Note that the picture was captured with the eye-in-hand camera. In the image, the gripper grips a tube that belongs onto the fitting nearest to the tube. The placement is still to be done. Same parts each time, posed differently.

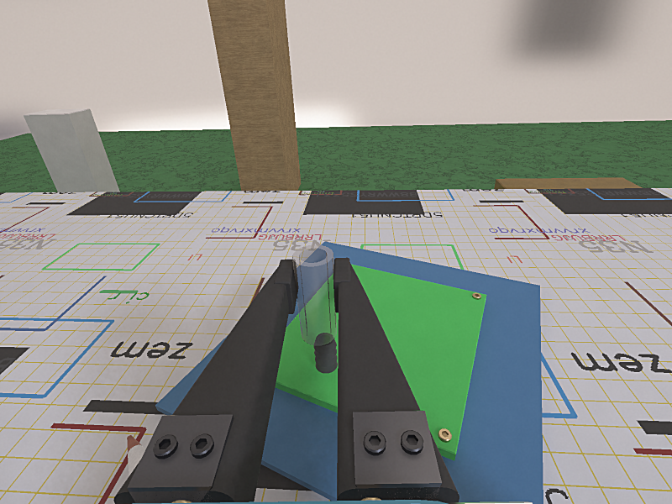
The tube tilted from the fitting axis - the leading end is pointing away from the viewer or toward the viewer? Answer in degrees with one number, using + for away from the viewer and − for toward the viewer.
1
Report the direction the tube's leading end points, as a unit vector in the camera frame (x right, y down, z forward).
[0.03, 0.86, 0.51]

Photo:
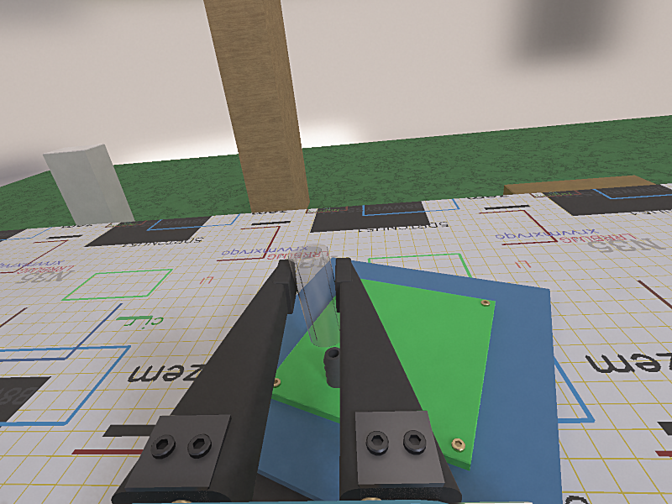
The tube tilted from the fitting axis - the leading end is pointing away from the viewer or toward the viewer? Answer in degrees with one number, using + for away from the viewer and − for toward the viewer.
-3
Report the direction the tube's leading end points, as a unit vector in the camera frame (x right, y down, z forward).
[0.18, 0.89, 0.42]

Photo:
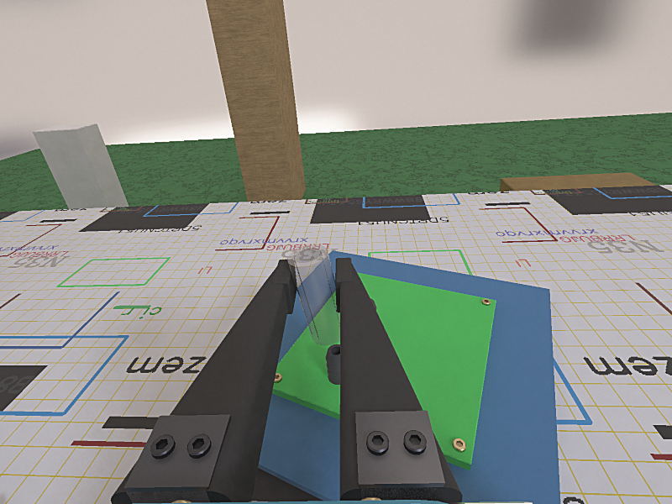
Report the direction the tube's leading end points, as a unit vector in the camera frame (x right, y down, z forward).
[0.19, 0.85, 0.49]
